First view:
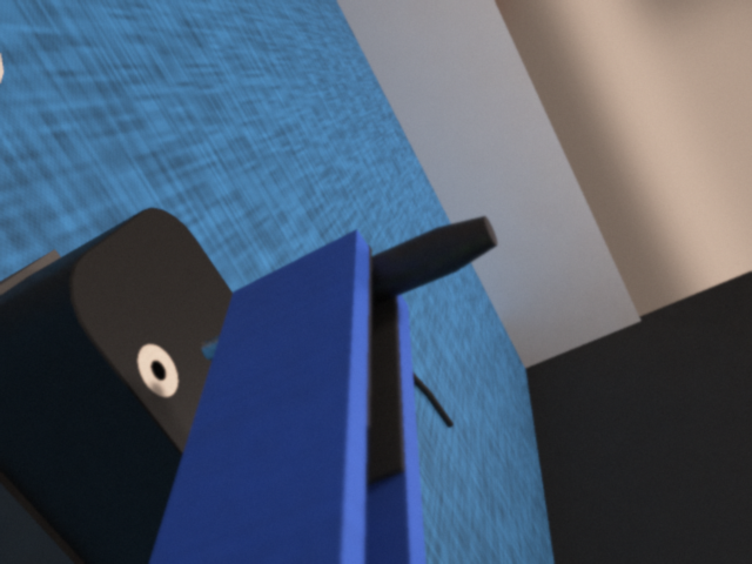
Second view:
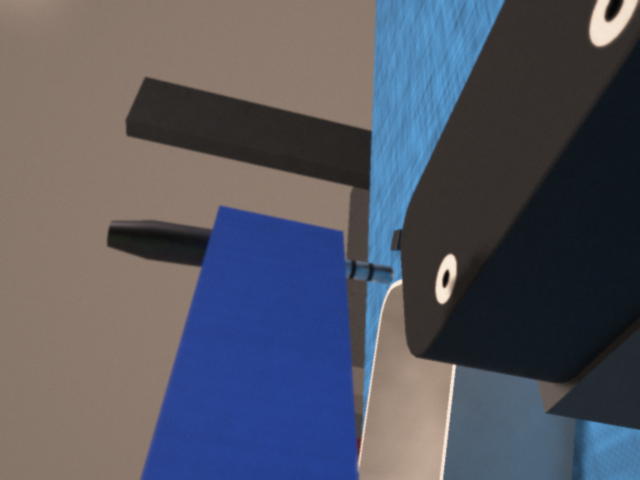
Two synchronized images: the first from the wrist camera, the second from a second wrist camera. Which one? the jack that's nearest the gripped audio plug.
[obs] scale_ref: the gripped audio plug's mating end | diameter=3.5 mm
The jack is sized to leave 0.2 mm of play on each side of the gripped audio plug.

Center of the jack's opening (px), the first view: (158, 370)
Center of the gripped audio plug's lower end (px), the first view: (206, 351)
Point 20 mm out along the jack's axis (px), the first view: (250, 325)
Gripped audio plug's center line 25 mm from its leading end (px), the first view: (329, 299)
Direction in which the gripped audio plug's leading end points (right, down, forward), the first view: [-0.86, 0.36, 0.35]
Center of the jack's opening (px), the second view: (446, 278)
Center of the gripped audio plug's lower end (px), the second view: (391, 275)
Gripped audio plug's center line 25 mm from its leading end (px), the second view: (264, 256)
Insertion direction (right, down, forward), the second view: [0.97, 0.20, 0.13]
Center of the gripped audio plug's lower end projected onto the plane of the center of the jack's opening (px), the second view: (447, 286)
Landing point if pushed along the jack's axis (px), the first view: (154, 377)
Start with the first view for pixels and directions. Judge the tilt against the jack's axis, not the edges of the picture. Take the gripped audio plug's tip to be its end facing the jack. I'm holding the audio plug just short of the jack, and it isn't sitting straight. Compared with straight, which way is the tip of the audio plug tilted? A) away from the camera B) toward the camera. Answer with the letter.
A
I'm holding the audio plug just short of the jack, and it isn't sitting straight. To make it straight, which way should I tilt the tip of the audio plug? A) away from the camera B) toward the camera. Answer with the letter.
B
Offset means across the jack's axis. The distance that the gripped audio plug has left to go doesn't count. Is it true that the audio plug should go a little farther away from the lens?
Yes
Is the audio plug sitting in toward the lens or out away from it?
in
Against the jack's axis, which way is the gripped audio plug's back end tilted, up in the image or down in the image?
Down
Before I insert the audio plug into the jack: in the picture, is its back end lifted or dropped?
Dropped
